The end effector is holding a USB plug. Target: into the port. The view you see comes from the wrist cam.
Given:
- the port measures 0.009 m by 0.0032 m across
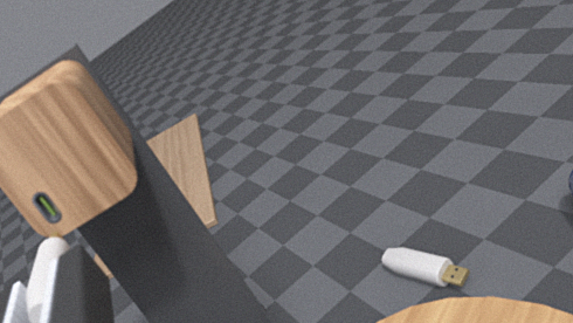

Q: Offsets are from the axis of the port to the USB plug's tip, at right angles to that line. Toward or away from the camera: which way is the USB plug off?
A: Away from the camera
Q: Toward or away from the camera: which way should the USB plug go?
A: Toward the camera
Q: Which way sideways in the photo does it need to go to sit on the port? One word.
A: left
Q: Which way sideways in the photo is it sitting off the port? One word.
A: right
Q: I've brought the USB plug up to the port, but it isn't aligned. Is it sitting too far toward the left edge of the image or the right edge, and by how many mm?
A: The right edge, 6.0 mm
